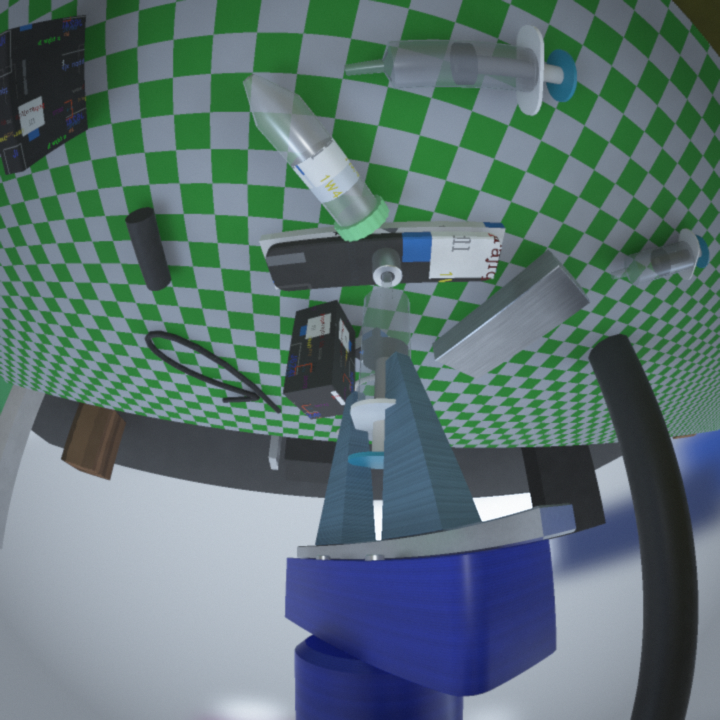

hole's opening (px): (387, 277)
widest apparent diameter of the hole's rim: 15 px
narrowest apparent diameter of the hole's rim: 11 px
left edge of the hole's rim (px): (380, 277)
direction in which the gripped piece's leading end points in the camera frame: [0.06, -0.87, 0.49]
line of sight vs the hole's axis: 40°
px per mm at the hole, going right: 2.0
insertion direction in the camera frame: [0.00, -0.81, 0.58]
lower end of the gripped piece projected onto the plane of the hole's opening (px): (386, 274)
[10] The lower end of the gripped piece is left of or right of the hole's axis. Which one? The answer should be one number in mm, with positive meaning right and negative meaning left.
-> 0
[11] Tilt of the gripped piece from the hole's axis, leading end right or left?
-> right
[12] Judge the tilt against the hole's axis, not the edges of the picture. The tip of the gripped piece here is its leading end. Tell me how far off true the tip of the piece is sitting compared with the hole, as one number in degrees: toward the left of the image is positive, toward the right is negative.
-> -4°
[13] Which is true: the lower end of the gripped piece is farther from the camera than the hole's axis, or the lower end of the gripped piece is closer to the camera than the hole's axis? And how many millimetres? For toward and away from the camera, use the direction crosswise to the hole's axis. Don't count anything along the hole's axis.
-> closer, 2 mm
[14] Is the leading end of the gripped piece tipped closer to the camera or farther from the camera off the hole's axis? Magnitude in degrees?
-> closer, 6°
